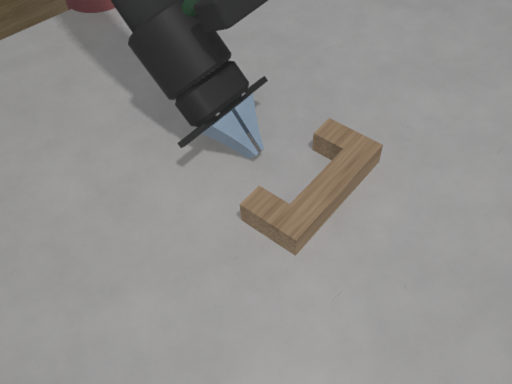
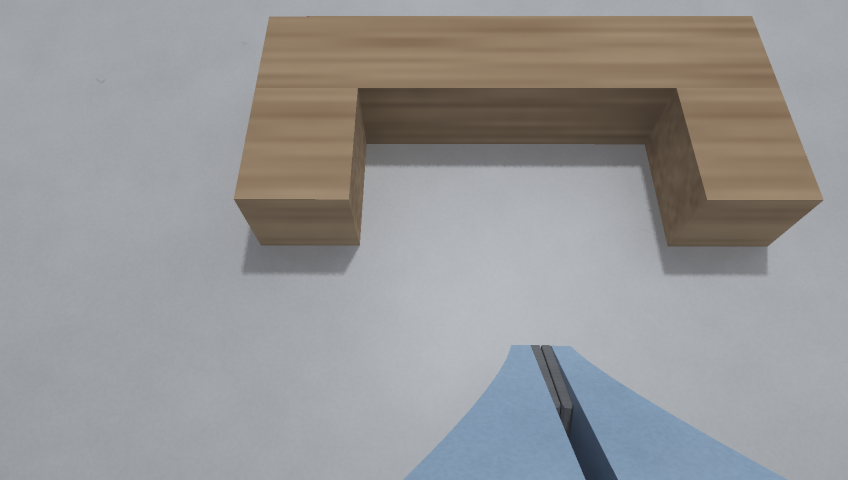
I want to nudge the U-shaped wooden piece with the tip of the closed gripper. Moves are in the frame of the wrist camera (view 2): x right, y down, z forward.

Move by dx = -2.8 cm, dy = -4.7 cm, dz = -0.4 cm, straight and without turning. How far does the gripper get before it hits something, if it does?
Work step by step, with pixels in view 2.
Path of the gripper's tip: [537, 377] to [409, 160]
Height above the table: 0.7 cm to 3.2 cm
Nothing is in the way.
Answer: All the way

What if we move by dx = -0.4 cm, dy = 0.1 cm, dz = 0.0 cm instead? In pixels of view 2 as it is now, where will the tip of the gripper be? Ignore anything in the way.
[518, 381]

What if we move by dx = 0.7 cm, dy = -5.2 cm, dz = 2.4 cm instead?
[545, 158]
